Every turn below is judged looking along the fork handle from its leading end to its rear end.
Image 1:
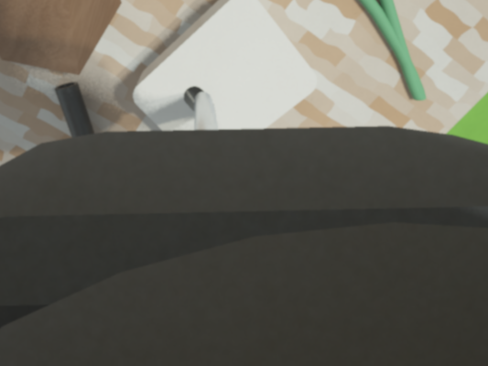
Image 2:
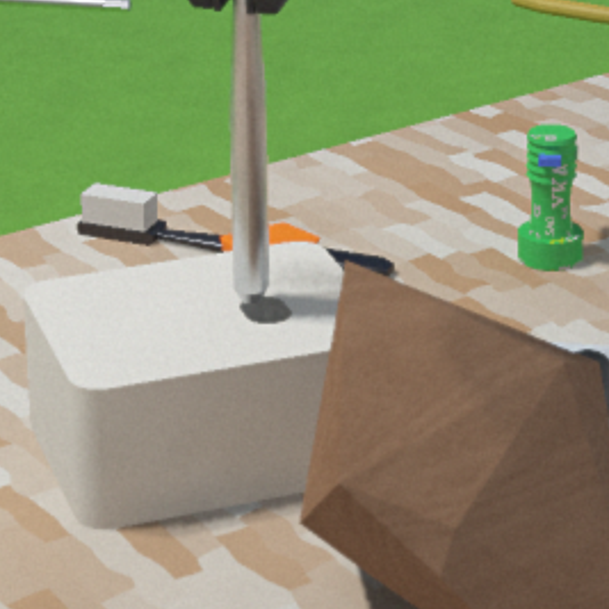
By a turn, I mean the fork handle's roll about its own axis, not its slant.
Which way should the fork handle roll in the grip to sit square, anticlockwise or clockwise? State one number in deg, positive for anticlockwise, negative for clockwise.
+21
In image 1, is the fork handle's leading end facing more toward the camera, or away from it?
Away
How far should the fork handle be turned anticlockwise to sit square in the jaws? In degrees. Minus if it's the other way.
+21
